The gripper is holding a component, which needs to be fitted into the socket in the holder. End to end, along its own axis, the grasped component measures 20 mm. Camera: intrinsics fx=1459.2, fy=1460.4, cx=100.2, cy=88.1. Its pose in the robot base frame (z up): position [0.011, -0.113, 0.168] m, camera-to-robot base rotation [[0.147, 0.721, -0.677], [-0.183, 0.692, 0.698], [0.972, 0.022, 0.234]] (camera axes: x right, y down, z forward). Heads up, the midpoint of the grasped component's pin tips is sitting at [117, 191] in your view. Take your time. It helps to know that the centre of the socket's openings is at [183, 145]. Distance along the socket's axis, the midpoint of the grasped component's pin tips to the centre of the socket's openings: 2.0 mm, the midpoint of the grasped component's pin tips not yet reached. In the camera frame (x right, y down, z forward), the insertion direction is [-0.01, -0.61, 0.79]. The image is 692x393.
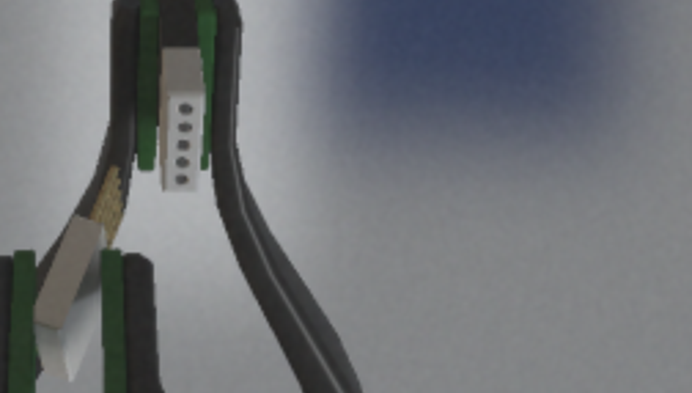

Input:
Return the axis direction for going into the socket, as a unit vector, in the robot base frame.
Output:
[-0.98, 0.13, 0.16]

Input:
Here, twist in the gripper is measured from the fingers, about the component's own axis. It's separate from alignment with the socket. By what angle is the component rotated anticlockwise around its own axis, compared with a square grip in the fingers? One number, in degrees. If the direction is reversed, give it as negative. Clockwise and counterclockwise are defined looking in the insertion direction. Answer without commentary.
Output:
4

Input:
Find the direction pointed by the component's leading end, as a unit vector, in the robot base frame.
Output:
[-0.86, -0.27, 0.44]

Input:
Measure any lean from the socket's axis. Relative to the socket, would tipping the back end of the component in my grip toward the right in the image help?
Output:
Yes

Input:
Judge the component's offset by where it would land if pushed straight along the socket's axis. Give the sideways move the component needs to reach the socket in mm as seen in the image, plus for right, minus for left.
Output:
+7.5 mm

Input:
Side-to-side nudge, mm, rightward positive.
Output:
7.5 mm

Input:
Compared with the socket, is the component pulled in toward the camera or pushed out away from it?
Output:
Pushed out

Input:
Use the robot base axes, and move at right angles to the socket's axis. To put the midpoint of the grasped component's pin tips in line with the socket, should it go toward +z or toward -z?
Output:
+z

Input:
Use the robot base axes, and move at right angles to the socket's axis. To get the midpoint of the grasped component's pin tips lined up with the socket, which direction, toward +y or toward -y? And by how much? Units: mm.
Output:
-y, 6.1 mm

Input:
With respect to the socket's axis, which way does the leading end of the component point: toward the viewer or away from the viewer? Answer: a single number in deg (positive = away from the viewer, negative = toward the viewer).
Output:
-19
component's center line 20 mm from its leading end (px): [52, 350]
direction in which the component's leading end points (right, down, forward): [0.35, -0.80, 0.49]
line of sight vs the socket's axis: 40°
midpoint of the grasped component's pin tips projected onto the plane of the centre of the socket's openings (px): [117, 179]
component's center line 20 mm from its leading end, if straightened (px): [122, 323]
